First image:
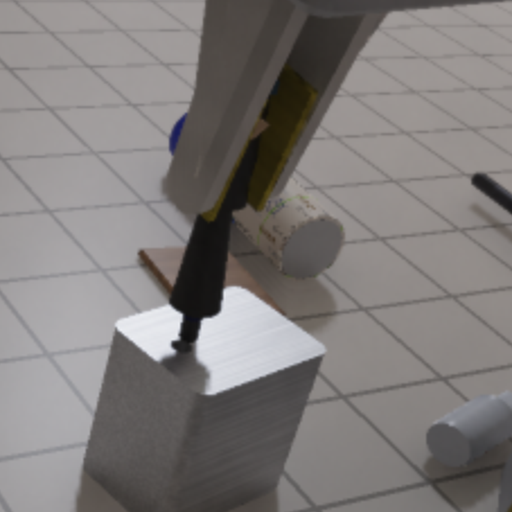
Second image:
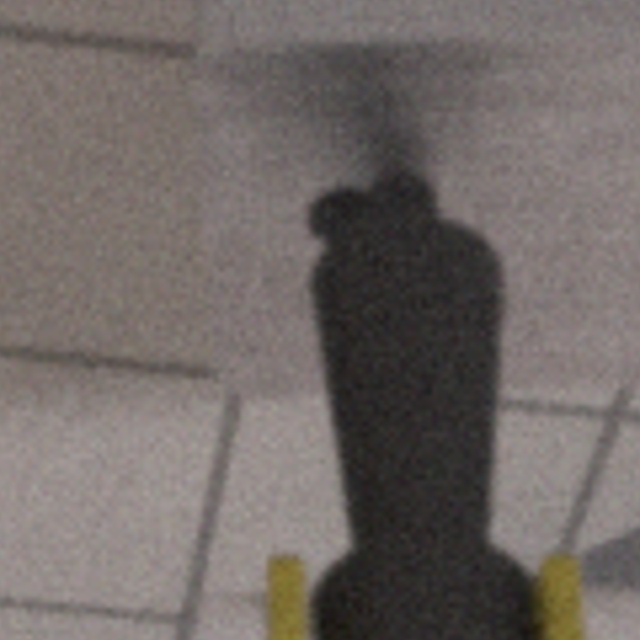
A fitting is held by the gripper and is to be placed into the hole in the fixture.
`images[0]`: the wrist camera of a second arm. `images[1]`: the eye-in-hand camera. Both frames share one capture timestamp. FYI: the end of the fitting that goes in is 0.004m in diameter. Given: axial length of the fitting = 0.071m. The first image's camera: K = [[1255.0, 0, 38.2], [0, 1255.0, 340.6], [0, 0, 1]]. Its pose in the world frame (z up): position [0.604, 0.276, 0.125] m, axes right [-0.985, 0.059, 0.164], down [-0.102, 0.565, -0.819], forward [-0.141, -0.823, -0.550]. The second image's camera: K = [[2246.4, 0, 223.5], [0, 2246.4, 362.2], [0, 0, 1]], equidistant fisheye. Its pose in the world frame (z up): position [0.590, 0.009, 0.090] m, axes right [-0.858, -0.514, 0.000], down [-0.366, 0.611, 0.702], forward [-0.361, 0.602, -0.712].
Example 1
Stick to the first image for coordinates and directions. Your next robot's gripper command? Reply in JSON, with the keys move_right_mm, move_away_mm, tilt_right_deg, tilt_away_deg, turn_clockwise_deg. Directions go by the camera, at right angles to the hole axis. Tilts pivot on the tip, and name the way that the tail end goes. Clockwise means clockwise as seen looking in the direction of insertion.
{"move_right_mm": -0.8, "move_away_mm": -3.5, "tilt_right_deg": 3, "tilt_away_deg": 0, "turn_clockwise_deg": 0}
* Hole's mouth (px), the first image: (181, 346)
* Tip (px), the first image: (188, 337)
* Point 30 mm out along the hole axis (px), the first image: (218, 211)
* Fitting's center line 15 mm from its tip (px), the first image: (202, 271)
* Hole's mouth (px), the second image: (345, 217)
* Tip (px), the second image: (402, 198)
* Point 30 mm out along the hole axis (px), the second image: (369, 633)
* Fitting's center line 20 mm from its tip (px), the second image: (415, 447)
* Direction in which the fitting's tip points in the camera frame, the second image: [0.03, -0.67, 0.74]
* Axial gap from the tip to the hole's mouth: 0 mm
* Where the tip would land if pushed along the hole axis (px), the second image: (402, 195)
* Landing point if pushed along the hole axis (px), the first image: (187, 338)
